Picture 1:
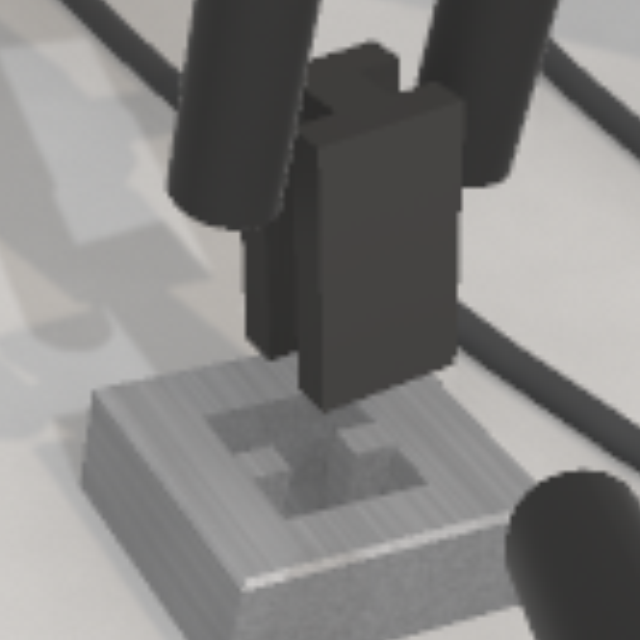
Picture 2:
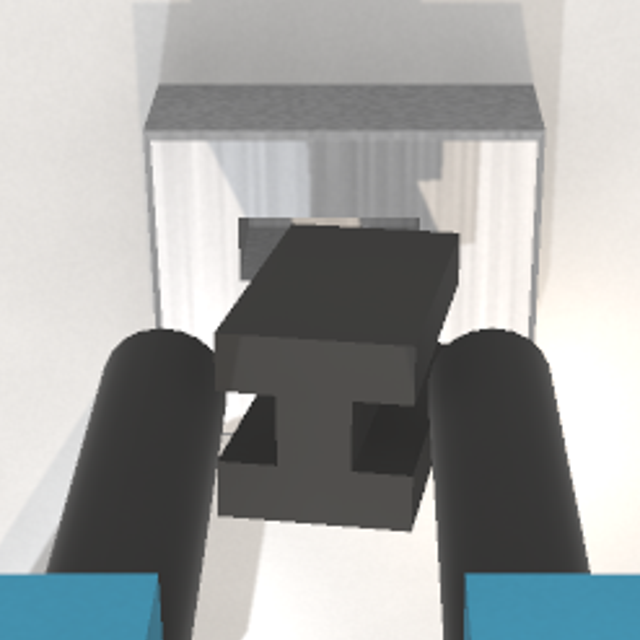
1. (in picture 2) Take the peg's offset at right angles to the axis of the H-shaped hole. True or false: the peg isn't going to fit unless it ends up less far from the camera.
False
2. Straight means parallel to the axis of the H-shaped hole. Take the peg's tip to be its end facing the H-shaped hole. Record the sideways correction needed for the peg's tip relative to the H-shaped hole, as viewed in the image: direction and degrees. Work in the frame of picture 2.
Left, 10°
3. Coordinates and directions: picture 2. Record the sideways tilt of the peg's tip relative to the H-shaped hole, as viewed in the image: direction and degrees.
Right, 10°
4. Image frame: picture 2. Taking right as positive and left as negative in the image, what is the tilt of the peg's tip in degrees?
10°
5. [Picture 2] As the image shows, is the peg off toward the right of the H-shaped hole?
Yes
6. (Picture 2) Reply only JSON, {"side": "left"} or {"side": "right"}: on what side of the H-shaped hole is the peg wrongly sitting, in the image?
{"side": "right"}
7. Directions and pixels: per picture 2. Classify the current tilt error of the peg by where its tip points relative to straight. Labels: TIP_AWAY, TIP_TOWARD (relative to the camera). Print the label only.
TIP_AWAY
